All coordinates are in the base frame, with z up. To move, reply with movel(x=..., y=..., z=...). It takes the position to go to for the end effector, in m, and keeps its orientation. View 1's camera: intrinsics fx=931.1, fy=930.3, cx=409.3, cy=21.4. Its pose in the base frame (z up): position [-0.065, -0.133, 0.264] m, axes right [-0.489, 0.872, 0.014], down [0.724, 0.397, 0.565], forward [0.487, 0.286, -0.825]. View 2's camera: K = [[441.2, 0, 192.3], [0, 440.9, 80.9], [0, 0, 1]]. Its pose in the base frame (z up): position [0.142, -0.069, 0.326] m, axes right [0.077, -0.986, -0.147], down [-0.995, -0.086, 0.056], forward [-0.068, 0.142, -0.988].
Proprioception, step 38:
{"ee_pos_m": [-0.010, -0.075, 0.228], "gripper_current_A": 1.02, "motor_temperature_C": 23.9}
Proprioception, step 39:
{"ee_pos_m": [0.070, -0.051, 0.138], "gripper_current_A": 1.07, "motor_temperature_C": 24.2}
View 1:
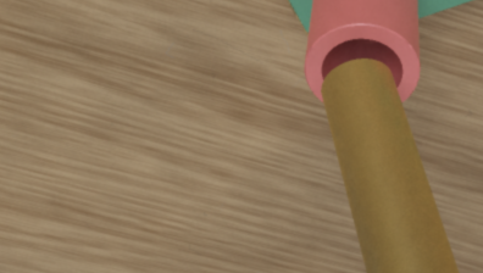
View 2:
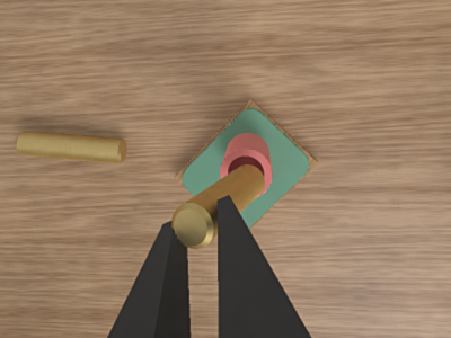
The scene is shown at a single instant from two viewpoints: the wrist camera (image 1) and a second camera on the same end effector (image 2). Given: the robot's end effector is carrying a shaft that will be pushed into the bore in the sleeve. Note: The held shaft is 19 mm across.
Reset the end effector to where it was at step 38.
movel(x=-0.010, y=-0.075, z=0.228)
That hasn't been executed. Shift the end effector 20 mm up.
movel(x=0.070, y=-0.051, z=0.158)
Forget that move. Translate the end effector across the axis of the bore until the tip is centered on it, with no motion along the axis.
movel(x=0.072, y=-0.048, z=0.138)
